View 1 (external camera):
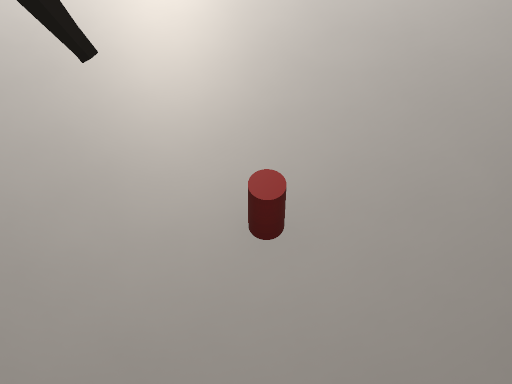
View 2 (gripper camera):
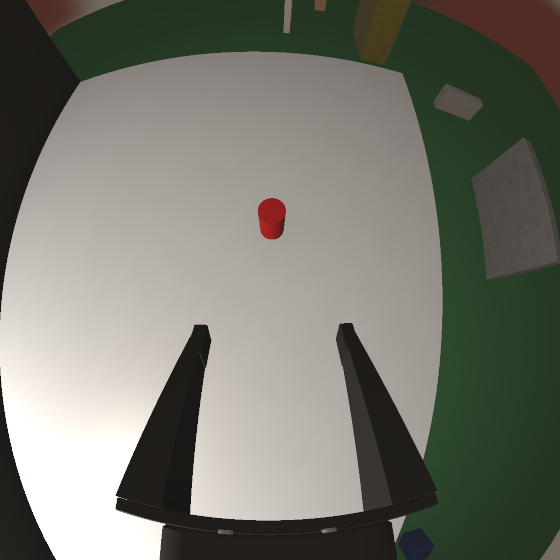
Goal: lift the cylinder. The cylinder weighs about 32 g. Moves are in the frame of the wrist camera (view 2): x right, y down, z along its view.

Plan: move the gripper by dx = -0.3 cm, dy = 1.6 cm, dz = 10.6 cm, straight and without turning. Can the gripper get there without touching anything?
Yes

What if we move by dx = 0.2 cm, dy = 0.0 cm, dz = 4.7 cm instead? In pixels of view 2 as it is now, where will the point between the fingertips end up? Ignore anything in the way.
(277, 320)

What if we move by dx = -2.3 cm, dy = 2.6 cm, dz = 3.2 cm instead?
(242, 359)

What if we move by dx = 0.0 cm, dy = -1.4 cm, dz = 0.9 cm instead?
(273, 306)

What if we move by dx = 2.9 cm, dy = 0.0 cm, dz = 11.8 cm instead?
(304, 309)
